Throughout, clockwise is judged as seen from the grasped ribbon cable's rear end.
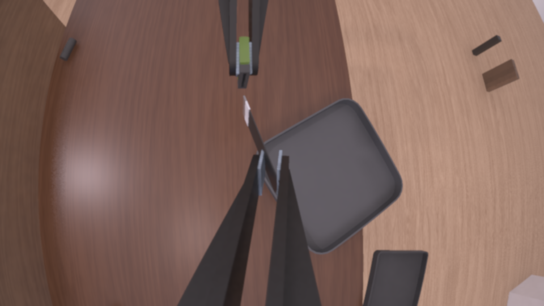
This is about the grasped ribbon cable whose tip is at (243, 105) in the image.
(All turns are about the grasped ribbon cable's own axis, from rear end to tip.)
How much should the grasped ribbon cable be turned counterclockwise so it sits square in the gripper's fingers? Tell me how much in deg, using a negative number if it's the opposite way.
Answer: 10
